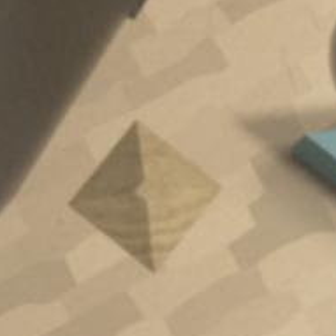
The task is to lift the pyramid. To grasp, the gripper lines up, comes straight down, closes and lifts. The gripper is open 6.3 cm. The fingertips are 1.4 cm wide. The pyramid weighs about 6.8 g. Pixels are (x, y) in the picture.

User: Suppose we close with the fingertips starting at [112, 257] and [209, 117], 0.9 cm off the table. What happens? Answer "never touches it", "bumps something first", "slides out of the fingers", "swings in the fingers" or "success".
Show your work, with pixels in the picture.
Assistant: Way in: clear.
The fingers overlap it by 0.8 cm from their tips.
They meet a corner or a slope.
That's too steep for friction to hold.
Answer: slides out of the fingers
